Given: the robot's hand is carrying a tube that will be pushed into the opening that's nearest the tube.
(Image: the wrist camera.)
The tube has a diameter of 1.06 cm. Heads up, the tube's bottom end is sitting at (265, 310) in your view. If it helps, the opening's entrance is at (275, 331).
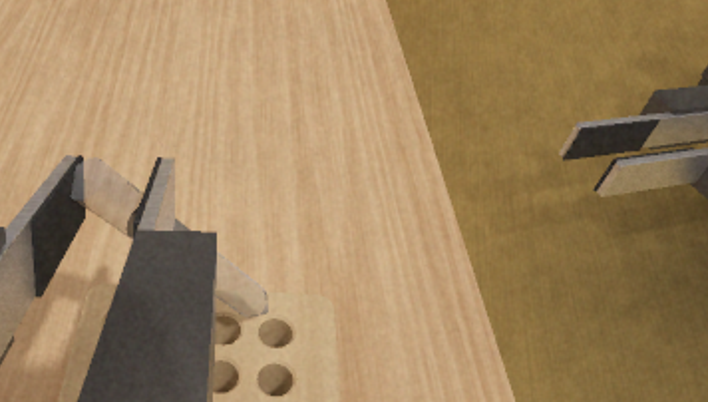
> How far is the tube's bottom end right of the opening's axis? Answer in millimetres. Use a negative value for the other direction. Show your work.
Bottom at (265, 310), opening at (275, 331)
Gap along the axis ≈ 9.8 mm
Pushed straight in, it lands at (263, 328)
Its miss has a component of 12.3 px left
Scale that way ≈ 3.07 px/mm
Offset = 12.3 / 3.07 = 4.0 mm
Final answer: -4.0
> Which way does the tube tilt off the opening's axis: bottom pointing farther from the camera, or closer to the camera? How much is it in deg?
19° farther
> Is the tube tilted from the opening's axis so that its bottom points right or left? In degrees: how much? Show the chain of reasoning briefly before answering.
Bottom at (265, 310)
50 mm back along its center line: (182, 249)
If it were straight, that would be at (274, 197)
The difference has a component of 84.6 px left
At about 3.74 px/mm, that's 84.6 / 3.74 = 22.6 mm
Its tail end leans asin(22.6 / 50) = 27° that way, so its bottom points right
Final answer: 27° right
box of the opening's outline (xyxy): [258, 316, 292, 345]
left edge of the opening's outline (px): (258, 329)
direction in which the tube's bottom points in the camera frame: [0.47, 0.49, 0.74]
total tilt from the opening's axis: 33°
